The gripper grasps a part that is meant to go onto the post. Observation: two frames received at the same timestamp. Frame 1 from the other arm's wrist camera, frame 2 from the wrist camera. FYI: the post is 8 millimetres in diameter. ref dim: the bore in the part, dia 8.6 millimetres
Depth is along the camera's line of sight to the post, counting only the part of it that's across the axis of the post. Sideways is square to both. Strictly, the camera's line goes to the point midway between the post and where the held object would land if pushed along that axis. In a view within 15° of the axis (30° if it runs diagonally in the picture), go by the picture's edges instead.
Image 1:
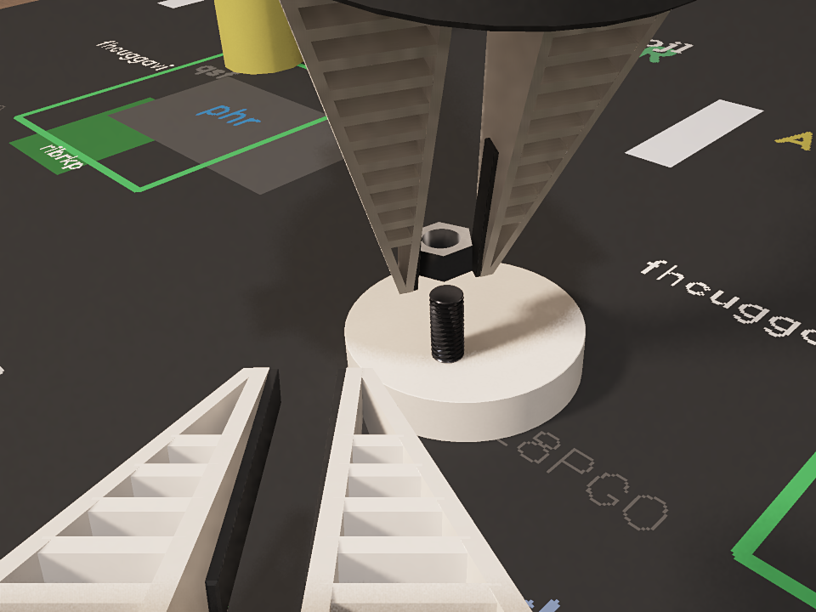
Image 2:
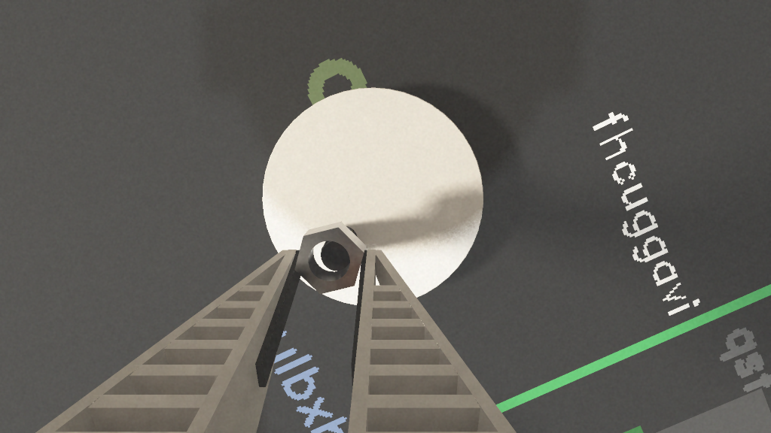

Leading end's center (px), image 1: [441, 264]
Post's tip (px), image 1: [446, 293]
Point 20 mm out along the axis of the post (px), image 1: [444, 215]
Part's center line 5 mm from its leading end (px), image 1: [441, 245]
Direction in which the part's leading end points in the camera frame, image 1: [0.05, 0.82, 0.57]
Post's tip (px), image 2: [336, 255]
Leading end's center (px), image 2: [333, 252]
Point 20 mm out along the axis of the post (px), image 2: [325, 282]
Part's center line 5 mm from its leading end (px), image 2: [330, 258]
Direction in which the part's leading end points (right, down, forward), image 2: [0.00, -0.17, 0.99]
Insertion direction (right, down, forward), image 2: [0.00, -0.17, 0.99]
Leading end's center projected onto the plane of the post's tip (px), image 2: [336, 246]
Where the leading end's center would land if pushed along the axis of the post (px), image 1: [442, 288]

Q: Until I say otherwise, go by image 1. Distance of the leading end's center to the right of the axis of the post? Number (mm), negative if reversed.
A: -1

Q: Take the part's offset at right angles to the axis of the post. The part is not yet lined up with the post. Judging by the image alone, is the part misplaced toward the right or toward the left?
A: Toward the left

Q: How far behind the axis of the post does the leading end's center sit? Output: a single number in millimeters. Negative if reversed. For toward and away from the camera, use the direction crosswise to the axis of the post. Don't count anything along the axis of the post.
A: +2

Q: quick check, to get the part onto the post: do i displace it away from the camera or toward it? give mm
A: toward the camera, 2 mm
